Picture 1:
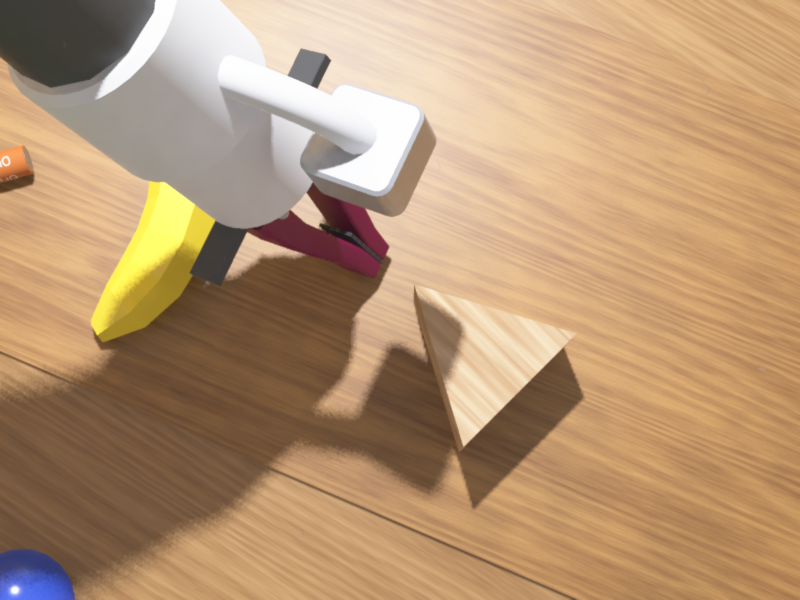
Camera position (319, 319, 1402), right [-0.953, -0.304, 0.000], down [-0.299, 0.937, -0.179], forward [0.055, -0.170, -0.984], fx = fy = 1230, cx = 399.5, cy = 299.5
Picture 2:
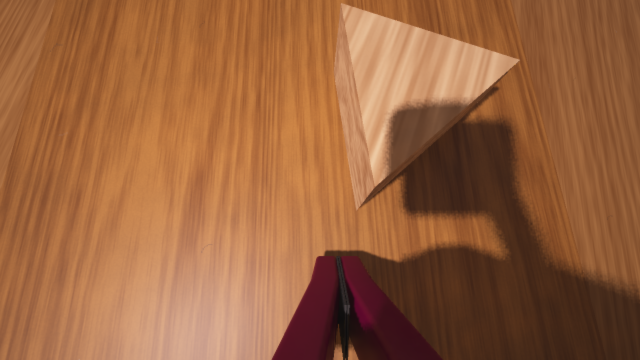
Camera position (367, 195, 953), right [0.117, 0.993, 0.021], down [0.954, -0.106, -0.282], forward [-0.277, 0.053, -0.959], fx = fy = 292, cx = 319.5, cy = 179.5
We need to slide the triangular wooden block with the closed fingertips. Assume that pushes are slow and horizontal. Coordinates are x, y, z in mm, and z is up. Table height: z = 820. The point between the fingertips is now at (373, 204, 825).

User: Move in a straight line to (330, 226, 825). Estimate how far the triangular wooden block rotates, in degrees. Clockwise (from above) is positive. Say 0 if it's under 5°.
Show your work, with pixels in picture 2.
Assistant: The push goes from (337, 277) to (372, 173).
In picture 2, it goes mostly up.
The center of mass is at (396, 107). Projected to the push's height, it's at (387, 124).
The push's line passes through the center of mass.
Pushing up, through the center of mass, slides it with almost no turn.
Answer: 0
